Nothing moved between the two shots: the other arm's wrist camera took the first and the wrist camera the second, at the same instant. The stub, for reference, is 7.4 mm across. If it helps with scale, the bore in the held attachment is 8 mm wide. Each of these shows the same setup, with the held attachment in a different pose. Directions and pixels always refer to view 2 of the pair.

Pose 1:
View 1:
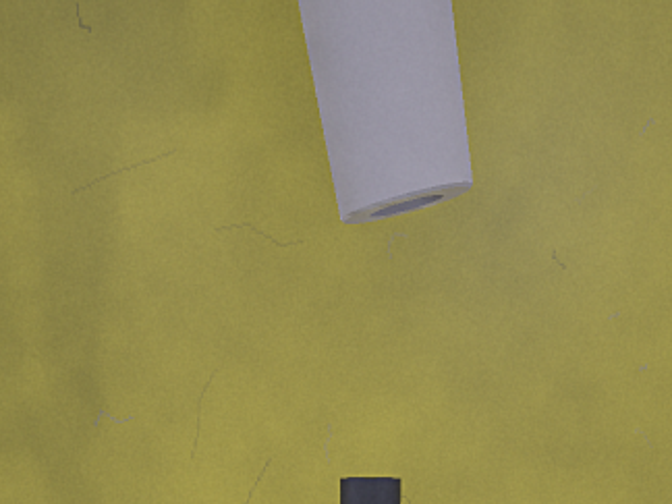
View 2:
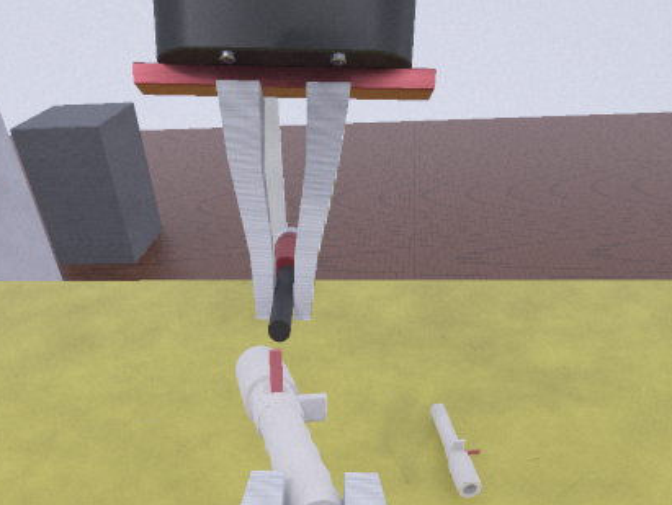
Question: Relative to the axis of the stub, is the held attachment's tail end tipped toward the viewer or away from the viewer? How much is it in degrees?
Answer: Toward, 11°
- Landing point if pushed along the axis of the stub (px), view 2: [267, 330]

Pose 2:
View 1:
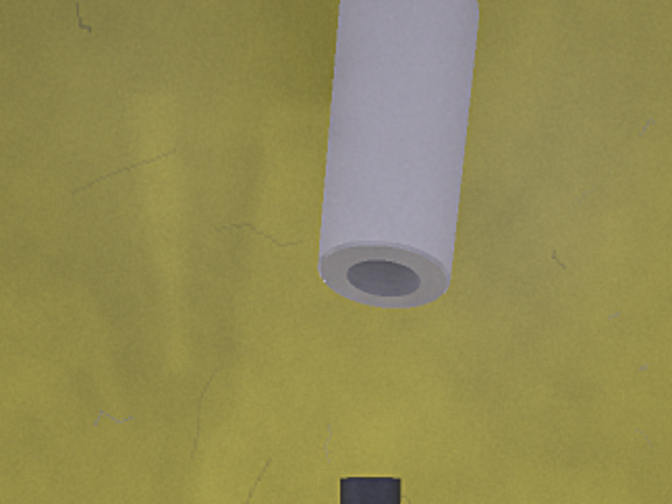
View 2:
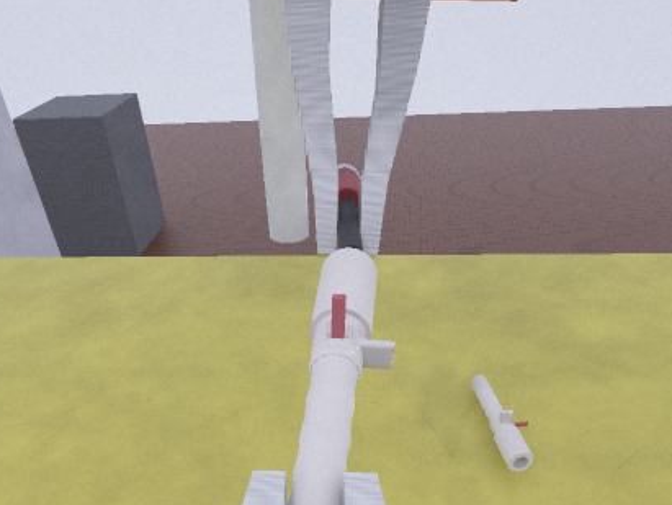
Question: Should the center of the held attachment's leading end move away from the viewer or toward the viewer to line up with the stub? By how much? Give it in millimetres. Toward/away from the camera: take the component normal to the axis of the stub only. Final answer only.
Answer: Away, 2.8 mm
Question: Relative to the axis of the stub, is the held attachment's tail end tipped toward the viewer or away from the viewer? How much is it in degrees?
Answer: Away, 11°
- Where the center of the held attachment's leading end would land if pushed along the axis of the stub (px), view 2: [346, 248]

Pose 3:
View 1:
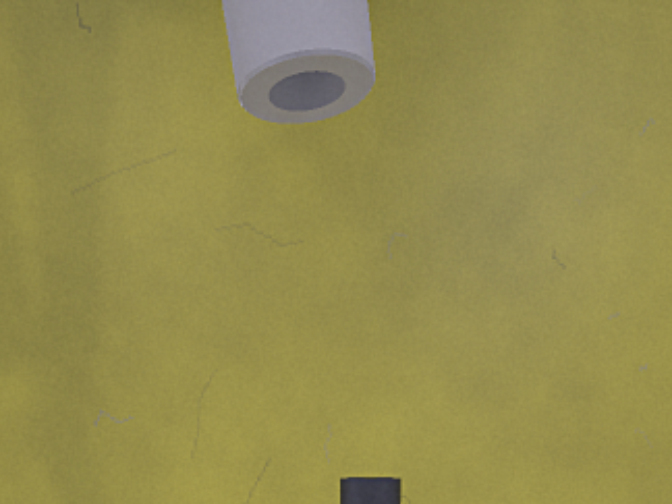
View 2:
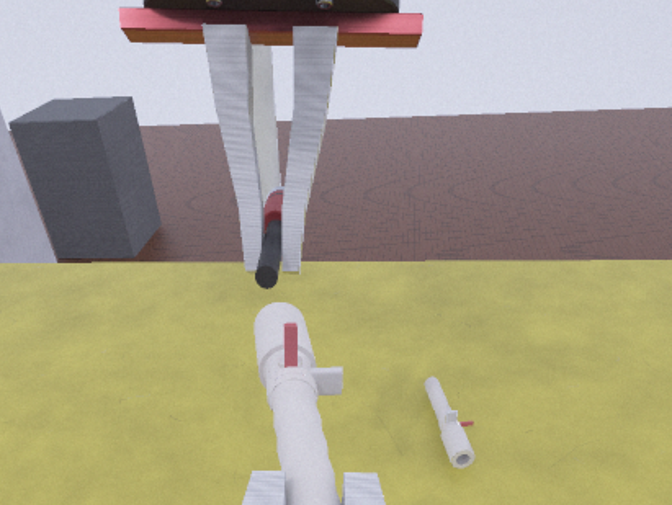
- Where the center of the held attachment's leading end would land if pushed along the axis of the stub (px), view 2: [286, 278]
